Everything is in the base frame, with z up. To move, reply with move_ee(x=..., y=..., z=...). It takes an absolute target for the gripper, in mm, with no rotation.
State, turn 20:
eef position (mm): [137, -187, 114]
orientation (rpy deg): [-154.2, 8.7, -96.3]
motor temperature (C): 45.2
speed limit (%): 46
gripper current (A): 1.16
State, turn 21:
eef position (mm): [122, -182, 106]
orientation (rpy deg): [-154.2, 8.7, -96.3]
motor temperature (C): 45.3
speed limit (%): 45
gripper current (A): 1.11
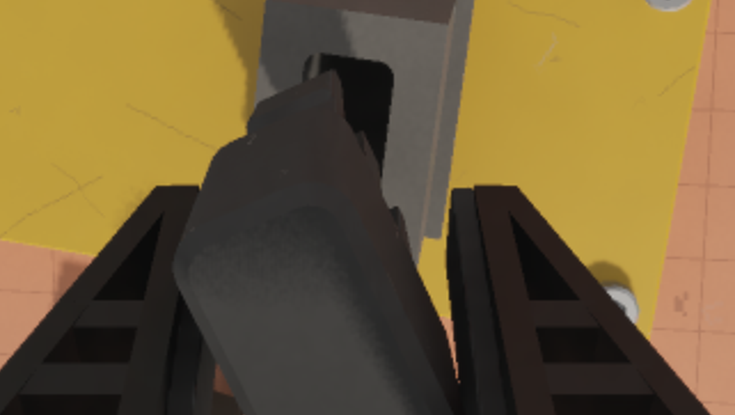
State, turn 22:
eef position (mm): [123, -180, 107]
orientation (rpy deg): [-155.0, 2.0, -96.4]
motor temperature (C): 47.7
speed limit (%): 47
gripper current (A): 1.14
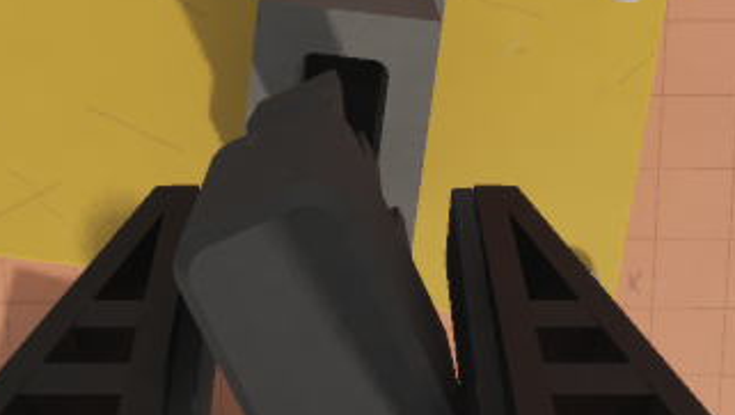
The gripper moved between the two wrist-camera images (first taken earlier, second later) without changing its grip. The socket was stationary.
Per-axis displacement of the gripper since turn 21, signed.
[1, 2, 1]
